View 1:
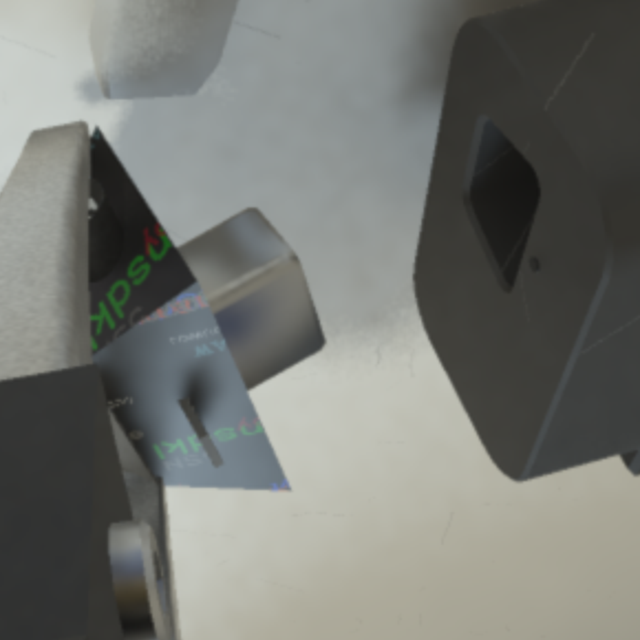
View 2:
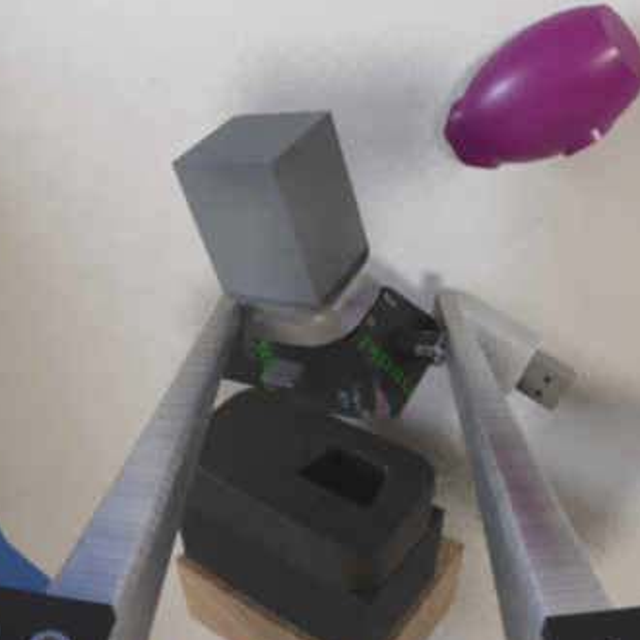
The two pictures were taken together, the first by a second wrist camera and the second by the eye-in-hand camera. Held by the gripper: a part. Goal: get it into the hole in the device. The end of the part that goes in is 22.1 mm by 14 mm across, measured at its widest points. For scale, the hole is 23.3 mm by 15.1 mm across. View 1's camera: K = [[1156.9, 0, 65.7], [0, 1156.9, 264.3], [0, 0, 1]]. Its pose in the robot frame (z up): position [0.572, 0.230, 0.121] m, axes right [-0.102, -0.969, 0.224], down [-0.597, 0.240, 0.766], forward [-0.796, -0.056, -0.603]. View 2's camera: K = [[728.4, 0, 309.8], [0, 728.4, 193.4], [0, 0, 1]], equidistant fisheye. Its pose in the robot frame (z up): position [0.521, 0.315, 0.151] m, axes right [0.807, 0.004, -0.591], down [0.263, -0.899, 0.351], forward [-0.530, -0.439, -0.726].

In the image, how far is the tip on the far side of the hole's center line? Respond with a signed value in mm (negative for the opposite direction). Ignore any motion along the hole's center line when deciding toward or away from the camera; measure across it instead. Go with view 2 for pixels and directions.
0

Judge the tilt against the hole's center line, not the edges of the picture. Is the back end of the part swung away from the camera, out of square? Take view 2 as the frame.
No

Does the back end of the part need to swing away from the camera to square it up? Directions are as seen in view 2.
Yes

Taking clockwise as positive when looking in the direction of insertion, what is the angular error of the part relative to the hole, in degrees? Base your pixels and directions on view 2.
-4°

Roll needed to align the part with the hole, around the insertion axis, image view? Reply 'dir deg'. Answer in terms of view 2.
cw 4

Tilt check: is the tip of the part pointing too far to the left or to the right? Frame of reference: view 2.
right

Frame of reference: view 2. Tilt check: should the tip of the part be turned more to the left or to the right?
left

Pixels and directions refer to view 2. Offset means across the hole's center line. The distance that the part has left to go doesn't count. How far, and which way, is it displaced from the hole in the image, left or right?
2 mm left

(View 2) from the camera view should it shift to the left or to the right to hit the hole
to the right
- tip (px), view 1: [289, 270]
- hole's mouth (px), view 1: [496, 199]
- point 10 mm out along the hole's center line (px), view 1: [424, 219]
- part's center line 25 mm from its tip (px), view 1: [123, 363]
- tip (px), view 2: [339, 394]
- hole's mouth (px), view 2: [346, 472]
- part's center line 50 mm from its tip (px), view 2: [280, 225]
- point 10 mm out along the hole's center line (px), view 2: [347, 447]
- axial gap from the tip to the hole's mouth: 29 mm
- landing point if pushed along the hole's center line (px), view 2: [339, 473]
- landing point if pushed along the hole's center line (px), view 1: [498, 214]

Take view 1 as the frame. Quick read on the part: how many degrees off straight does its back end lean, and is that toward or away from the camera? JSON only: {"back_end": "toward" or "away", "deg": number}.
{"back_end": "away", "deg": 3}

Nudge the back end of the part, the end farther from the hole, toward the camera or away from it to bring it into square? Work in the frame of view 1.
Toward the camera
